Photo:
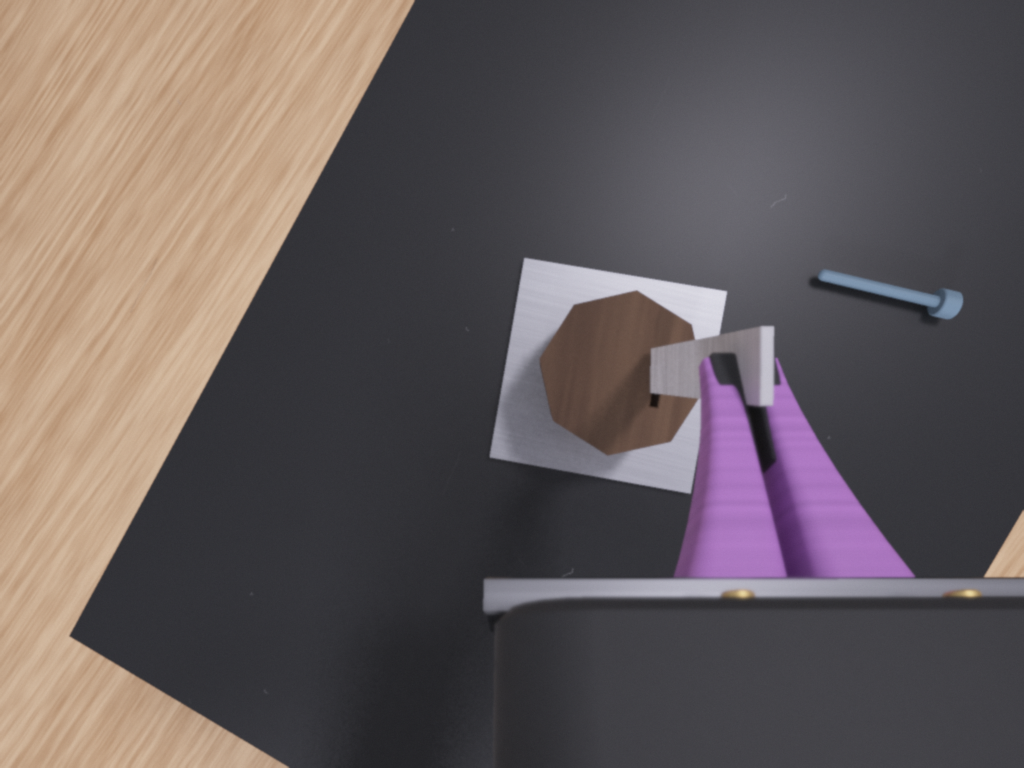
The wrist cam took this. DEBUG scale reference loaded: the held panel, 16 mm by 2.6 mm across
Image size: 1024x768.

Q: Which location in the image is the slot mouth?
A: (657, 385)

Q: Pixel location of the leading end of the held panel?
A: (654, 370)

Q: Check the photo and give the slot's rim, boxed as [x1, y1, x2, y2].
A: [649, 362, 665, 407]

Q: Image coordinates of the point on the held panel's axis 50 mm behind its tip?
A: (695, 369)

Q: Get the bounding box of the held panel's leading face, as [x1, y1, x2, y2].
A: [650, 348, 657, 392]

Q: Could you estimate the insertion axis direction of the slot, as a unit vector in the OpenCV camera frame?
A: [0.04, -0.01, 1.00]

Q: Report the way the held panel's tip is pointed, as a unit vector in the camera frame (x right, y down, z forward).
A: [0.00, -0.02, 1.00]

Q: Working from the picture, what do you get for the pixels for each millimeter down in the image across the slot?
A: 2.7

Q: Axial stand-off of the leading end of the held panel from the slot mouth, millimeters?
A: Can't tell exactly when looking along the axis: roughly 0 to 12 mm. A side view would settle it.

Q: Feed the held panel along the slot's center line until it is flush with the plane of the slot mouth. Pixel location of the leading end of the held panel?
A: (652, 371)

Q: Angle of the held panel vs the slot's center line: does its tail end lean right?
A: yes

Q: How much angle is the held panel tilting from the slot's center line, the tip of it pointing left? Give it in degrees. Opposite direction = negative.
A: 2

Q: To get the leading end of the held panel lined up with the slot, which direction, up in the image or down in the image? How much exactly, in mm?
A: down, 5 mm

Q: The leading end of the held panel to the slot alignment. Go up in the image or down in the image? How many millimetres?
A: down, 5 mm

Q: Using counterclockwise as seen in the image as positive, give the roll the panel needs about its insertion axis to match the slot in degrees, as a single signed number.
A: -10

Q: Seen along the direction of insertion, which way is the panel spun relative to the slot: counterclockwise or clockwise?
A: It's spun counterclockwise.

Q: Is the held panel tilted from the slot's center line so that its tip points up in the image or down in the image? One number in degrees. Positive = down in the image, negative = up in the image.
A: -1

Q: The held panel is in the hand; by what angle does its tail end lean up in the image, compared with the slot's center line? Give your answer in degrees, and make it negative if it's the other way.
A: -1
